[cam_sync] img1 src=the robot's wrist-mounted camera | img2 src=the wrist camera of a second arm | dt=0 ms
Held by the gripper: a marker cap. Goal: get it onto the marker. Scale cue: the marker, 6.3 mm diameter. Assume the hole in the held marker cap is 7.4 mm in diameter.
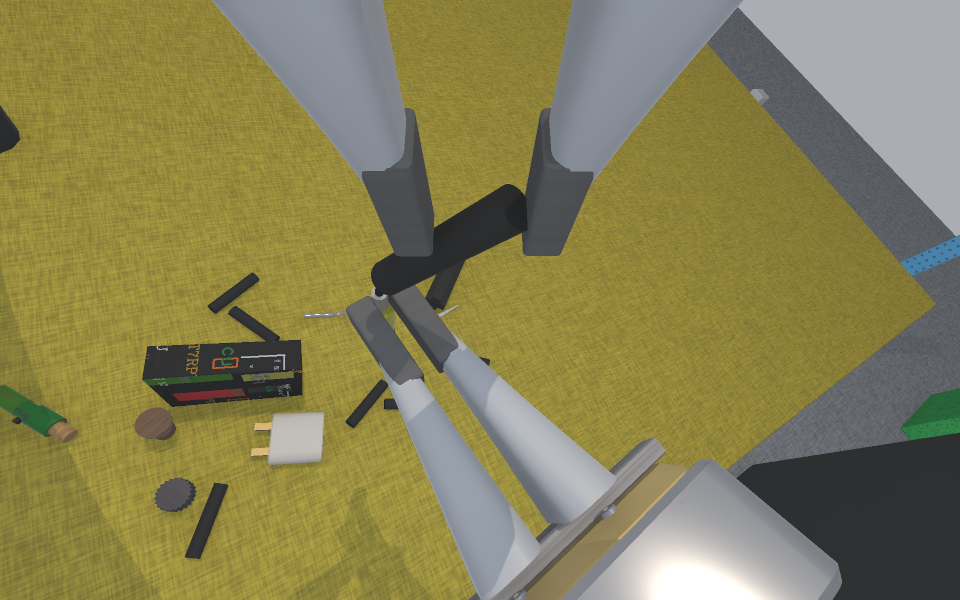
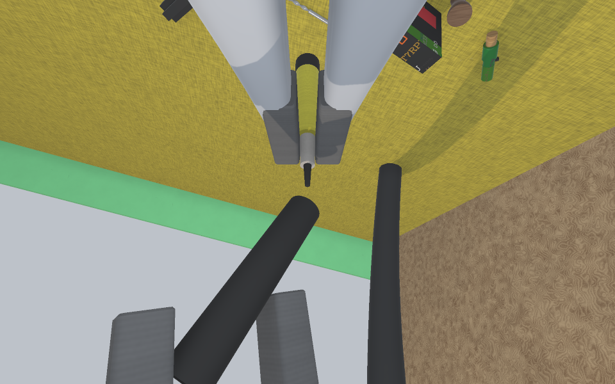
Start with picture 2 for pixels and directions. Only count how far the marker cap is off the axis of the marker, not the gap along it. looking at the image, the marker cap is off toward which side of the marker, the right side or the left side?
the left side
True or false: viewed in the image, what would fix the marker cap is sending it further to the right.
True
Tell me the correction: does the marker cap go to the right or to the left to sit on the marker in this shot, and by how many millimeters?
To the right, 1.0 millimeters
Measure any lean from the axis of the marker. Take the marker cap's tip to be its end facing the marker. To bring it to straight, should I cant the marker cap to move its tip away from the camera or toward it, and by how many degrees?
Tip toward the camera, 19°
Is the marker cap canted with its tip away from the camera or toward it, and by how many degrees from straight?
Tip away from the camera, 19°
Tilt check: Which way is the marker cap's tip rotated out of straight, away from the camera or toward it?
The tip is rotated 19° away from the camera.
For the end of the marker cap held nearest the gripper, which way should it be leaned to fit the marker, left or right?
right
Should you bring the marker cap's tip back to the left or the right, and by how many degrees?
The left, 26°
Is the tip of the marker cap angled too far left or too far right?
Too far right
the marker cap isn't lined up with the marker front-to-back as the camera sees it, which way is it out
forward, toward the camera
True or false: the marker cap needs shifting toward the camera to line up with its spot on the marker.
False
